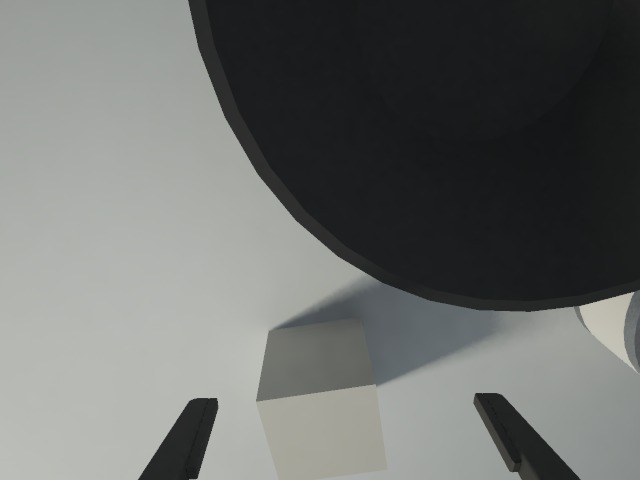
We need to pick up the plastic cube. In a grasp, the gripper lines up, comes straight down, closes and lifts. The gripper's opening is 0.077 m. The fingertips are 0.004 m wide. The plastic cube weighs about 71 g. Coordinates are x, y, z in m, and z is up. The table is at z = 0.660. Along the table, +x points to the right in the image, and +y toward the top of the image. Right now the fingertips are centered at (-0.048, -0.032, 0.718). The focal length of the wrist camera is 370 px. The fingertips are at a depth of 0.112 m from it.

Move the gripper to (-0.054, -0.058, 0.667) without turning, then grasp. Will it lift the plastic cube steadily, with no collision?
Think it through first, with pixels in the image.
Open fingertips: (238, 358) and (407, 355)
Their height above the table: 0.007 m
Way in: clear.
The fingers overlap it by 0.036 m from their tips.
Width at the pads: 0.043 m
Once gripped, the pads press on it about 10° from head-on.
Weight: about 71 g
Center of mass: (323, 394), 0.008 m horizontally from the middle of where it's gripped
The pads can hold that.
Answer: Yes.

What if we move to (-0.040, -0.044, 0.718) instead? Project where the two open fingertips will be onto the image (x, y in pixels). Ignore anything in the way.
(248, 431) and (493, 426)

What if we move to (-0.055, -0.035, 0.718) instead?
(196, 411) and (449, 406)
